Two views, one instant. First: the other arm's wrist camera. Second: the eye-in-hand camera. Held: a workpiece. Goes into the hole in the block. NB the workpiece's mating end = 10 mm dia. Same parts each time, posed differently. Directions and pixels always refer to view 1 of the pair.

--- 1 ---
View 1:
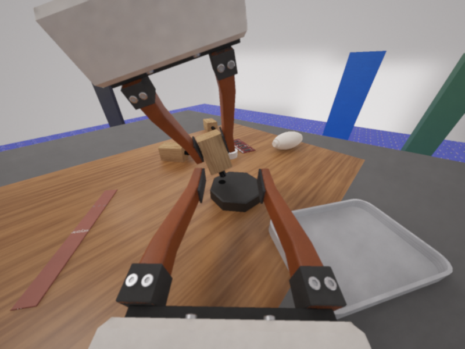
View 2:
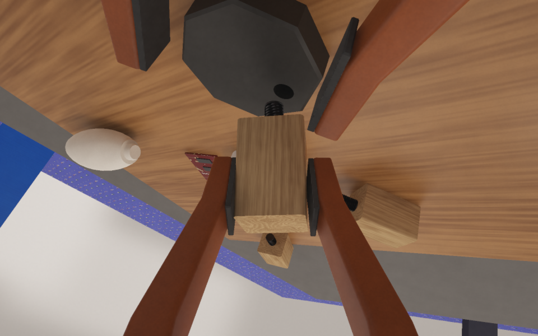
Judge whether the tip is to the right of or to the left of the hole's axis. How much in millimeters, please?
right, 2 mm

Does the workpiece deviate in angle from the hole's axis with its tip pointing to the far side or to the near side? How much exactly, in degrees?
near side, 4°

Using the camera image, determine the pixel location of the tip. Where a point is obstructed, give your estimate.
(223, 175)

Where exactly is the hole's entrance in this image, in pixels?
(222, 181)

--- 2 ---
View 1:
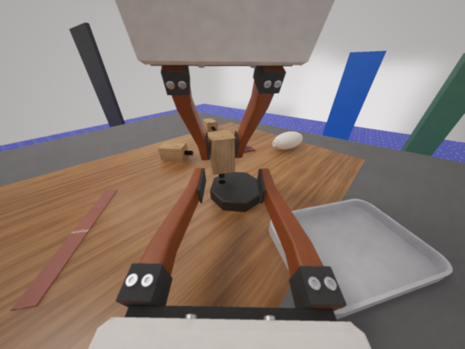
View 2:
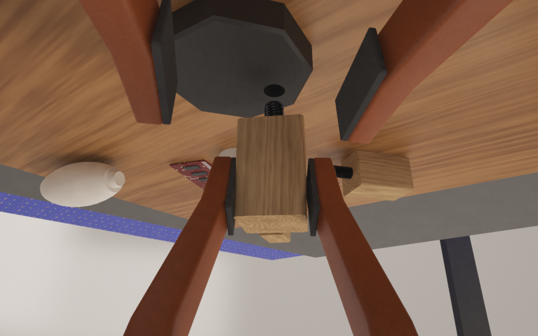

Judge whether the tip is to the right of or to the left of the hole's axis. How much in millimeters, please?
0 mm

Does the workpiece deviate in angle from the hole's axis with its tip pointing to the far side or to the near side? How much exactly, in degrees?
0°

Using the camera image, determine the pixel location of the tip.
(221, 176)

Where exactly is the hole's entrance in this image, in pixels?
(222, 181)

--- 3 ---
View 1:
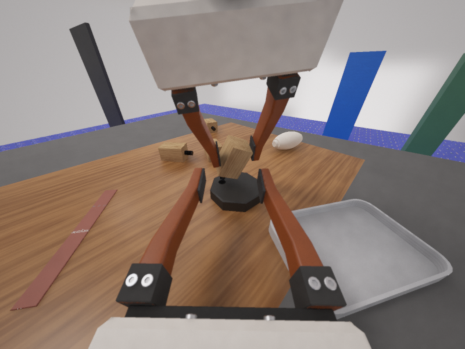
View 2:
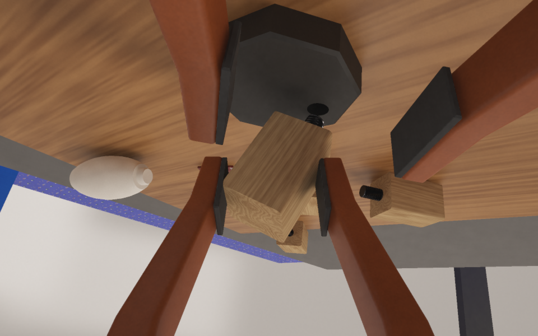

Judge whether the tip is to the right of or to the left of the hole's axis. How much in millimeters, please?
0 mm

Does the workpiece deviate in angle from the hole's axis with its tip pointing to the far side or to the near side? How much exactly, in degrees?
far side, 7°

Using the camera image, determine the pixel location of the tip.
(221, 177)

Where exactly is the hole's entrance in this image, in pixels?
(222, 181)

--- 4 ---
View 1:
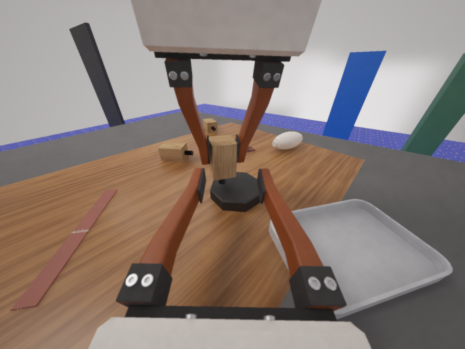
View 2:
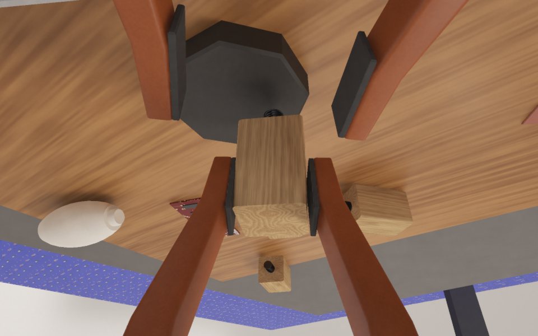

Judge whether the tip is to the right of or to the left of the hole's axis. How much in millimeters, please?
right, 1 mm

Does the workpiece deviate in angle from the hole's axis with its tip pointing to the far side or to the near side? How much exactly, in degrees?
far side, 1°

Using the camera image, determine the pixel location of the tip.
(222, 181)

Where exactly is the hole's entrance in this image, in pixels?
(222, 181)

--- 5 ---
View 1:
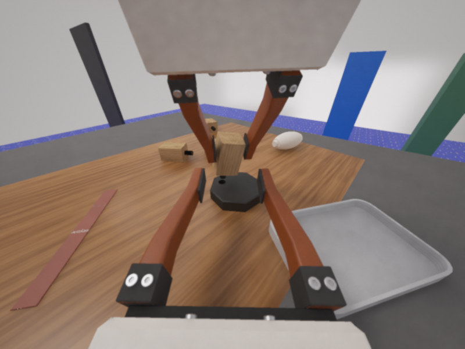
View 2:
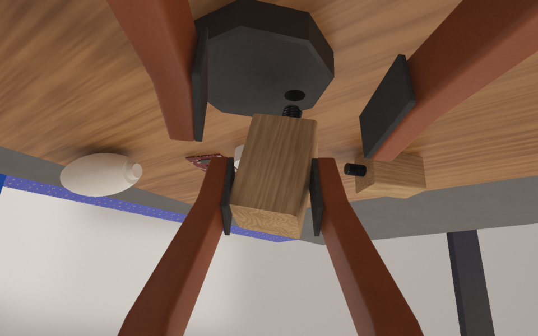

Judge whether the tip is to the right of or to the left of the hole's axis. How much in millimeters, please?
right, 1 mm

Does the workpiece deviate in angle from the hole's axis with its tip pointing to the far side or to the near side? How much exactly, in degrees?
far side, 6°

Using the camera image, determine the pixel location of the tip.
(222, 176)

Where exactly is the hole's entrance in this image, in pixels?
(222, 181)
